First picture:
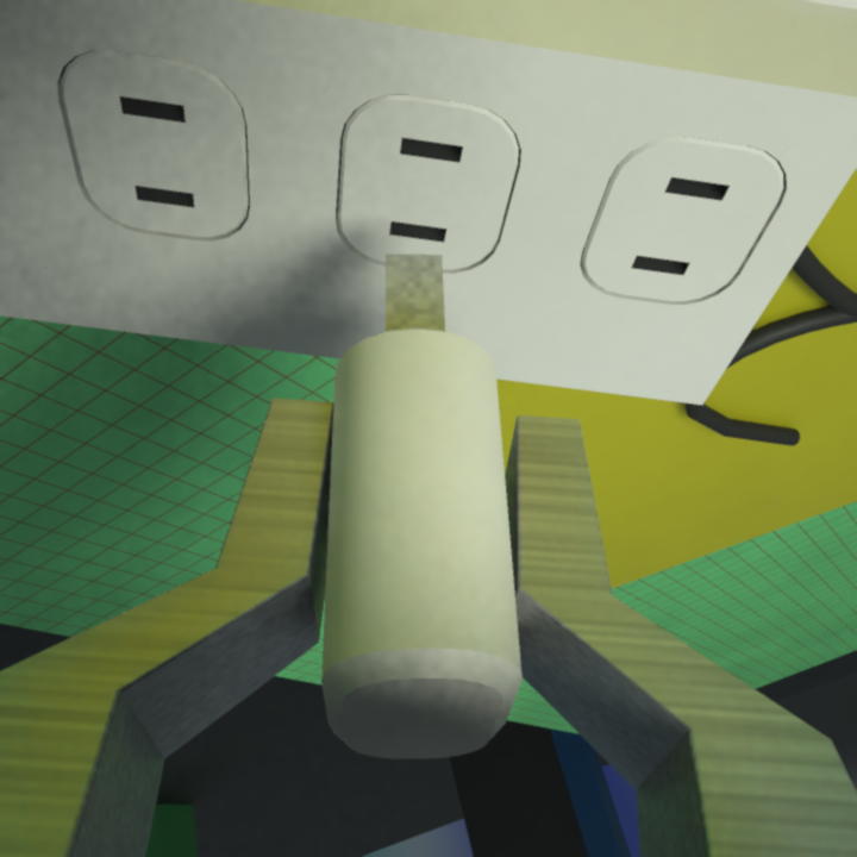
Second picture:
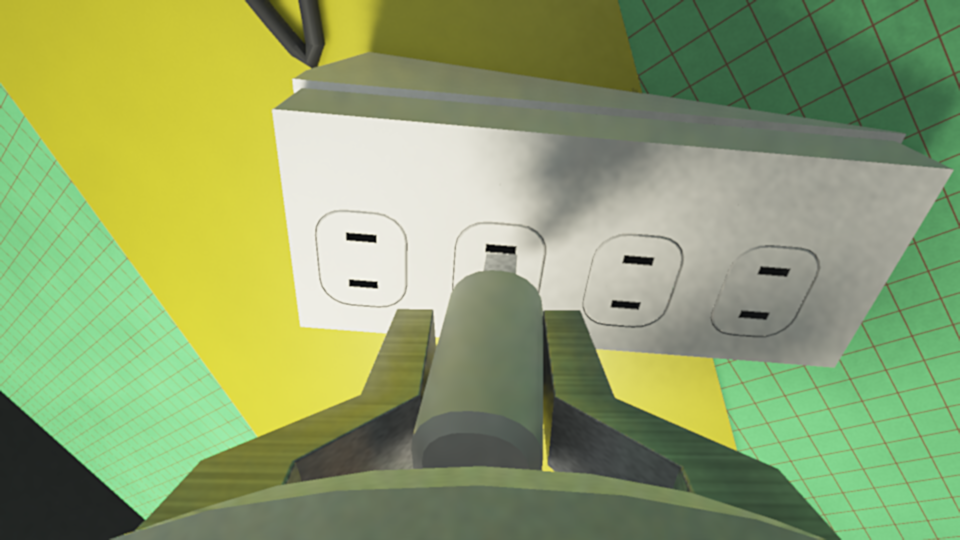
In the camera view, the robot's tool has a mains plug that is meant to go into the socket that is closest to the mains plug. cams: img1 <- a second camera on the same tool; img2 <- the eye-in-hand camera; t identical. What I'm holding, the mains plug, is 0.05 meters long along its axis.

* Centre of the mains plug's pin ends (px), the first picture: (412, 295)
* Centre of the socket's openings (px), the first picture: (424, 193)
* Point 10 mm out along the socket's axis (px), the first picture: (419, 250)
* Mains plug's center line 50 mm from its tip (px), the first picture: (420, 720)
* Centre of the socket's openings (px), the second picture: (498, 272)
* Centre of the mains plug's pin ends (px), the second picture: (501, 282)
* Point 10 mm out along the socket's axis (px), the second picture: (498, 296)
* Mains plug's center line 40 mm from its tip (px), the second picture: (483, 432)
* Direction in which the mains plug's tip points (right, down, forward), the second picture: [0.10, -0.52, 0.85]
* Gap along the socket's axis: 12.2 mm
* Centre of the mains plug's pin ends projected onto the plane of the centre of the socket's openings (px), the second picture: (500, 253)
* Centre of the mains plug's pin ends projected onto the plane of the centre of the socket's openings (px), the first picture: (418, 225)
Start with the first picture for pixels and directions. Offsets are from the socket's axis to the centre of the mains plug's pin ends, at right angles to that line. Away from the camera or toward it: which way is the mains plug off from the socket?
away
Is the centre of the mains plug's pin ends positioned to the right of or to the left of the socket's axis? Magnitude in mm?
Left, 0.4 mm
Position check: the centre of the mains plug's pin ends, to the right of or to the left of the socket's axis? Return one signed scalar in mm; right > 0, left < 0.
-0.4
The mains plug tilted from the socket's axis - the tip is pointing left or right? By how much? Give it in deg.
Left, 5 deg
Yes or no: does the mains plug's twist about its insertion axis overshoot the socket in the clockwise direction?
No
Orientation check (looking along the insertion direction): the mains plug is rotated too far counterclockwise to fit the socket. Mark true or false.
True
